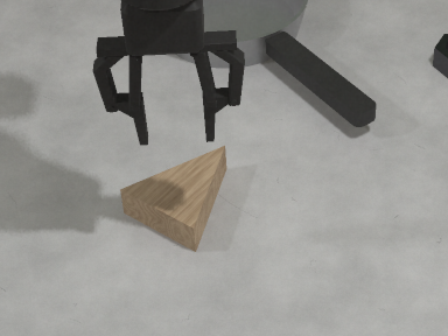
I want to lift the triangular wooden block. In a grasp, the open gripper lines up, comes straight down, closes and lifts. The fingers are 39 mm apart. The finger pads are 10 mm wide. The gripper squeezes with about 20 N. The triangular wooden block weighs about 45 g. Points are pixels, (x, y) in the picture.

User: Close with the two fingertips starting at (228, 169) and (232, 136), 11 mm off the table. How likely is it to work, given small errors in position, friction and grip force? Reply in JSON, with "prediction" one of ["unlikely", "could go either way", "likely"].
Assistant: {"prediction": "unlikely"}
